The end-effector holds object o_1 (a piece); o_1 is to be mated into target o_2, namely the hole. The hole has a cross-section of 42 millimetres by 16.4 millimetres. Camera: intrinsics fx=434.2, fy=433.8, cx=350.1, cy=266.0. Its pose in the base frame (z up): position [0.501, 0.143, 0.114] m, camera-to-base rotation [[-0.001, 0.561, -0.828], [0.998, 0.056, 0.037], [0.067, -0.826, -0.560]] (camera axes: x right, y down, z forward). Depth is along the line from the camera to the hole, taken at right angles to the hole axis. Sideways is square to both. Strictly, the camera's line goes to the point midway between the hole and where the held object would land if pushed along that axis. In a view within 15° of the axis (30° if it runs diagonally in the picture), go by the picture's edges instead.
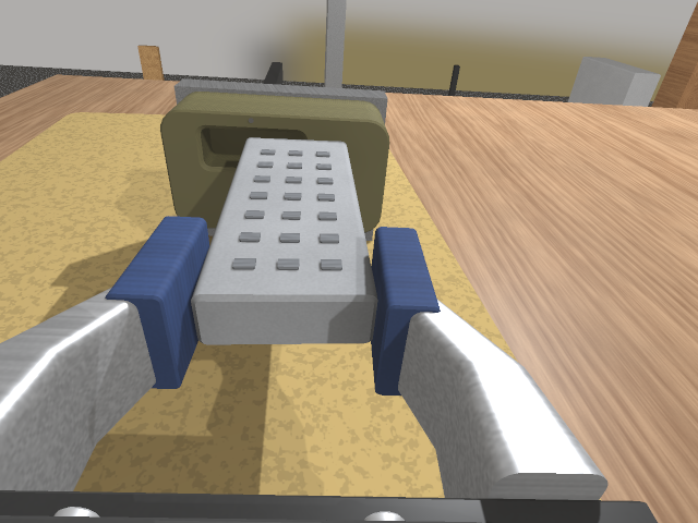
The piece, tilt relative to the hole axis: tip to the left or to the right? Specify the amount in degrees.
2.0° left

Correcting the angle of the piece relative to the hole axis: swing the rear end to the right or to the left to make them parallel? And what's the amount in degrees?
2.0° left

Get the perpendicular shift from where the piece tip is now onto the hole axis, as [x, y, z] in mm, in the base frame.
[0.9, -18.3, 0.3]

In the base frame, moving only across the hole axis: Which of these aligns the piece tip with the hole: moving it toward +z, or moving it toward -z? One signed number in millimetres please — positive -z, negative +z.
0

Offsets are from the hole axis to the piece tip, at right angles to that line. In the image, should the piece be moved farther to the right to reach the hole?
No

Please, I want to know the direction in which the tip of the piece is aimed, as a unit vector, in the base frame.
[-1.00, -0.08, 0.02]

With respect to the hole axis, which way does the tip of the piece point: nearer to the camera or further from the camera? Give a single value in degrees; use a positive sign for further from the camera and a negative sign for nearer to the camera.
-0.4

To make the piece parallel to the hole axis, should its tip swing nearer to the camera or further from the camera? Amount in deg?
0.4° further

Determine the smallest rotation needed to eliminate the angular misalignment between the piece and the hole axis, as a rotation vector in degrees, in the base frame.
[0, -1, -2]
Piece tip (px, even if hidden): [296, 156]
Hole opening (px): [252, 151]
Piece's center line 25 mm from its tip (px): [295, 181]
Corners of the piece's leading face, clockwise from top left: [248, 139], [344, 143], [342, 172], [250, 169]
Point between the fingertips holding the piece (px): [292, 264]
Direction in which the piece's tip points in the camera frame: [-0.08, -0.58, 0.81]
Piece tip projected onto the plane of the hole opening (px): [297, 154]
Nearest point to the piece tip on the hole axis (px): [251, 153]
